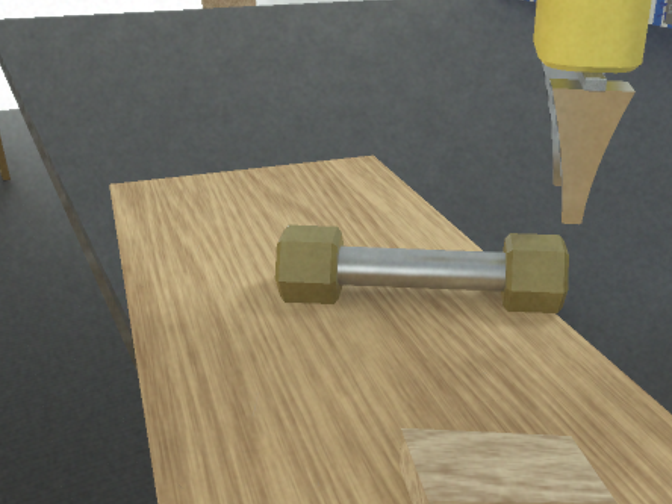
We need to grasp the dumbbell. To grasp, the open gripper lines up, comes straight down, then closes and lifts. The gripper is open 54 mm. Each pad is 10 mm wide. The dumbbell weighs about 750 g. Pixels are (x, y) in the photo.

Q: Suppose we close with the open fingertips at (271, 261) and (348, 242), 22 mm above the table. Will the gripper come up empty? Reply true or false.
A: true
